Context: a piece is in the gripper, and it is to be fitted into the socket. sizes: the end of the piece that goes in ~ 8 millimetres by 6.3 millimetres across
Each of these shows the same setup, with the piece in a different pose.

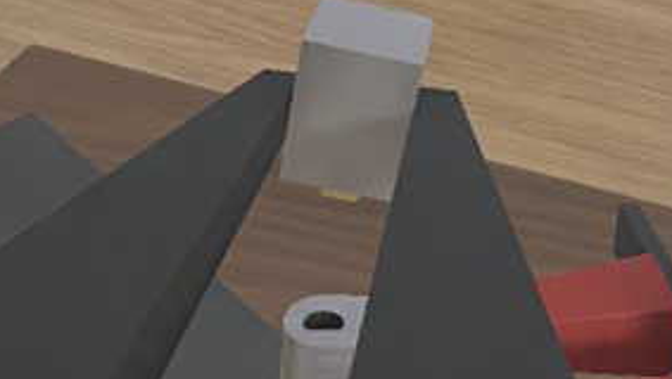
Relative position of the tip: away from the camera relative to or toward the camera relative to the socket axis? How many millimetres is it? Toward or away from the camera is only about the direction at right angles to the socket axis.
Away, 1.1 mm
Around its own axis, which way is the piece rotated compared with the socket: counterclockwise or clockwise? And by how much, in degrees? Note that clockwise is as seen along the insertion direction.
Clockwise, 8°
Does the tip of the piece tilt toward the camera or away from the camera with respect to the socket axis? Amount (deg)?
Away, 9°
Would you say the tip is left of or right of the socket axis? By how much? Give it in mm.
Right, 1.0 mm
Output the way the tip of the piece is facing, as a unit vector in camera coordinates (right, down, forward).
[-0.23, 0.89, 0.40]

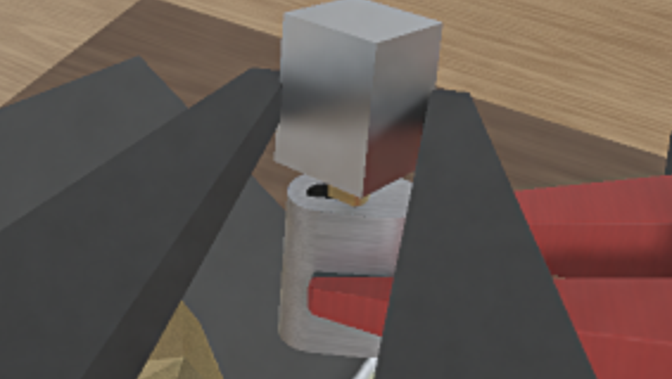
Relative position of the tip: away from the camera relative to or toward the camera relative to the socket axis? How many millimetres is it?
Toward, 5.7 mm
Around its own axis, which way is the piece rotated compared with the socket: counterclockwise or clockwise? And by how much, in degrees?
Clockwise, 32°
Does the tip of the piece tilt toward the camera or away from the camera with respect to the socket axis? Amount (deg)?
0°
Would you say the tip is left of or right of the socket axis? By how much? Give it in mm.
Right, 4.2 mm
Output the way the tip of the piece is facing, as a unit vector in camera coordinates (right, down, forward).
[-0.13, 0.95, 0.27]

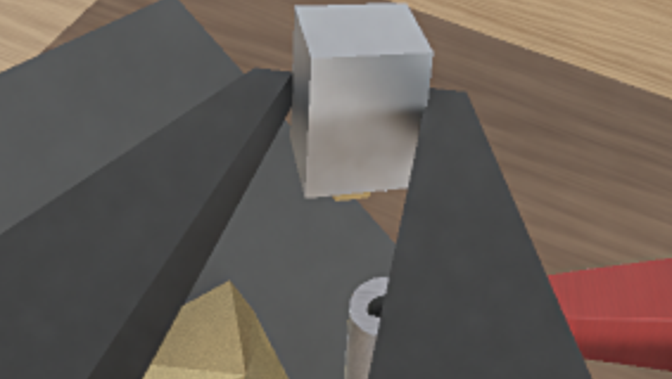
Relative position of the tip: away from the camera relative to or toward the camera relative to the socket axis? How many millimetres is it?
Away, 2.1 mm
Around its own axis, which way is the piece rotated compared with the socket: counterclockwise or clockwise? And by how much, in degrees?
Counterclockwise, 20°
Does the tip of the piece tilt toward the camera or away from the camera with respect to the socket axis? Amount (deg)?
0°
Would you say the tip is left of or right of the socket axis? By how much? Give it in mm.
Left, 9.5 mm
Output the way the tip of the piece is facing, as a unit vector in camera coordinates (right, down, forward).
[-0.13, 0.89, 0.43]

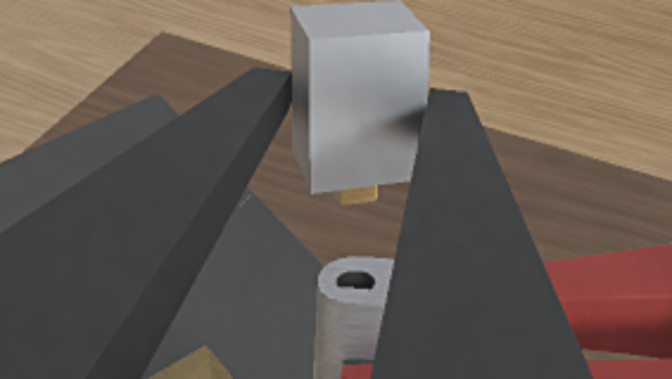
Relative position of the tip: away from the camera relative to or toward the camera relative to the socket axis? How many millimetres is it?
Toward, 8.2 mm
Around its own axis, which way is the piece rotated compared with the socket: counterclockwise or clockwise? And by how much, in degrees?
Counterclockwise, 21°
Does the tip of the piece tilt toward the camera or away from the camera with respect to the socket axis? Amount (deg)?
0°
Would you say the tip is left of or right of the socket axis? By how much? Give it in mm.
Left, 0.9 mm
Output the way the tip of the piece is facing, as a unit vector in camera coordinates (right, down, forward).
[-0.05, 0.95, 0.29]

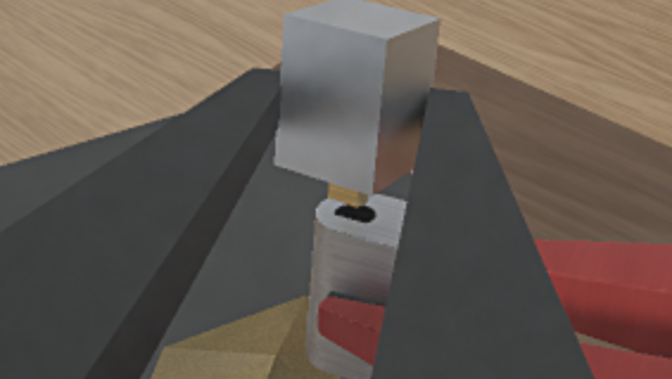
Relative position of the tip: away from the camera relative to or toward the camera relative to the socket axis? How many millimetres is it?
Toward, 3.5 mm
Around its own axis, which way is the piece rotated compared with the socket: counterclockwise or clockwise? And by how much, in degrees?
Clockwise, 7°
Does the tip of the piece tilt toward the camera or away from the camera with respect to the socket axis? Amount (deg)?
Toward, 2°
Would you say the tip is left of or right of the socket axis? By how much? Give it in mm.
Left, 1.6 mm
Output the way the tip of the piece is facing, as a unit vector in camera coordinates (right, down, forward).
[-0.12, 0.96, 0.24]

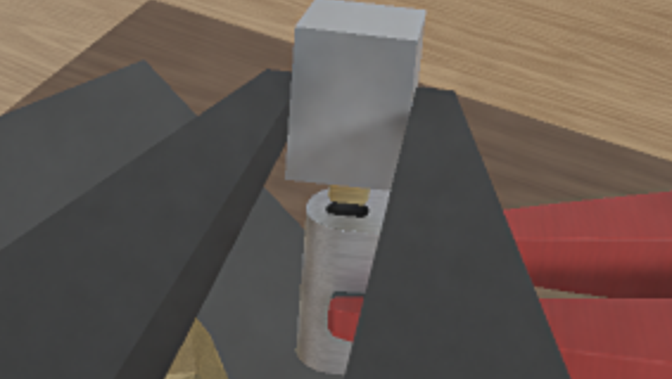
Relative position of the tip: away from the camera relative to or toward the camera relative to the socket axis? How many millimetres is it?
0.0 mm
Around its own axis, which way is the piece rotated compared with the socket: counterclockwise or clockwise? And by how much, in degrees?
0°
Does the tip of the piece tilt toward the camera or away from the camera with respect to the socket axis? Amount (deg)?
0°
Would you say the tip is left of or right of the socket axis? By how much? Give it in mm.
0.0 mm
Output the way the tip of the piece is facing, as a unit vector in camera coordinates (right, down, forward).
[-0.13, 0.95, 0.27]

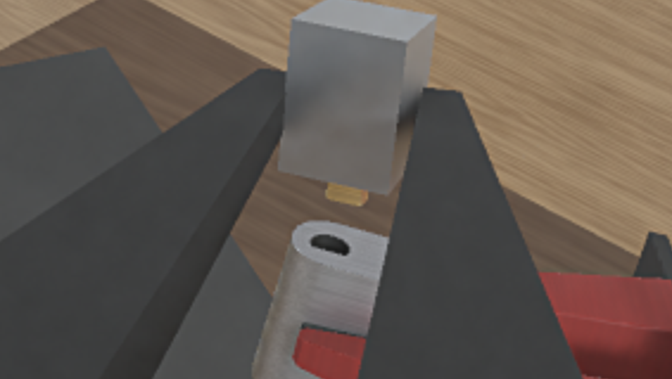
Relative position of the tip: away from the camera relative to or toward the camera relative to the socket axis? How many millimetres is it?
Toward, 5.2 mm
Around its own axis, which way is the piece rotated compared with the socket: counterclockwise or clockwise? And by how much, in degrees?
Clockwise, 12°
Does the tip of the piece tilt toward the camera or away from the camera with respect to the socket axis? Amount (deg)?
Away, 2°
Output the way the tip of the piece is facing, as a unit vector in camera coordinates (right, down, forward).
[-0.15, 0.96, 0.25]

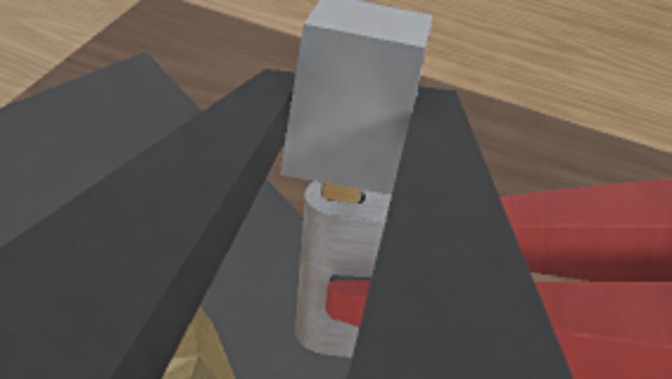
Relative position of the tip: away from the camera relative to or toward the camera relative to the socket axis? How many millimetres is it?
Toward, 5.3 mm
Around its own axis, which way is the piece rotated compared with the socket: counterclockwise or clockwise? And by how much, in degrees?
0°
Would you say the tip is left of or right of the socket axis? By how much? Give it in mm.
Left, 0.9 mm
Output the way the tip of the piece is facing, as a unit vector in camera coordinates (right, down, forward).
[-0.21, 0.94, 0.27]
